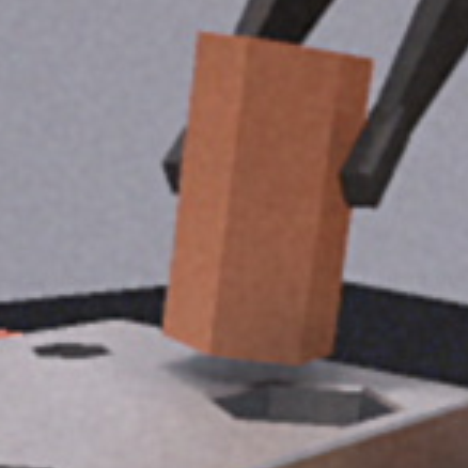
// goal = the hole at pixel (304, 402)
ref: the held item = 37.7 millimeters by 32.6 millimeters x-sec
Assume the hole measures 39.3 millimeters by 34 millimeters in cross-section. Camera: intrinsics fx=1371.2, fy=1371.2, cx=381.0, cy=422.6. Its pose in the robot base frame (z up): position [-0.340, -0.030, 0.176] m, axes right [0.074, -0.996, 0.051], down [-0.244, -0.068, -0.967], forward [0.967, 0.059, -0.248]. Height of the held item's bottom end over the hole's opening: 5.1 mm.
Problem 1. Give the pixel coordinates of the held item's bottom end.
(247, 344)
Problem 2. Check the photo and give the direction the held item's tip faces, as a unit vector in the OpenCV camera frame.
[-0.15, 0.96, 0.24]
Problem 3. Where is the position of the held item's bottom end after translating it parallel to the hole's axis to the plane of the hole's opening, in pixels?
(246, 367)
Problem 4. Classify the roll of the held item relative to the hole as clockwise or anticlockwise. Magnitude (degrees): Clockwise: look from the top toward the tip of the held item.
Anticlockwise, 15°
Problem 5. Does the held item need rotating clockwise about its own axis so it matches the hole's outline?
Yes
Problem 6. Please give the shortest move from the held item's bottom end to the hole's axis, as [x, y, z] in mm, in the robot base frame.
[-29.1, -16.6, 0.0]
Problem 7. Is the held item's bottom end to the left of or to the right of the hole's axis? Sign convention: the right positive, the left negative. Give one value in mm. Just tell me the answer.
-12
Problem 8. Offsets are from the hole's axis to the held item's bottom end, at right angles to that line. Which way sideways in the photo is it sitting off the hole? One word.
left
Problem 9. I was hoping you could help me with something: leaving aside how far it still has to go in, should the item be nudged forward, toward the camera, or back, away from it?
forward
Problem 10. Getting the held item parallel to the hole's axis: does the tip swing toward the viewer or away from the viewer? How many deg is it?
0°
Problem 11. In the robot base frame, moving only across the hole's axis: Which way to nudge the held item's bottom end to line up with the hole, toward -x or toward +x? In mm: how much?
Unclear from this view: probably between 38 mm -x and 27 mm -x. I'd look again from closer, or from another side.
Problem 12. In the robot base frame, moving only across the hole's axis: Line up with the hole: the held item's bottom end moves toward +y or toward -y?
-y
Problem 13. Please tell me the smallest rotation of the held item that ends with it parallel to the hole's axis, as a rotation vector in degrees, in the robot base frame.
[-6, -1, 0]
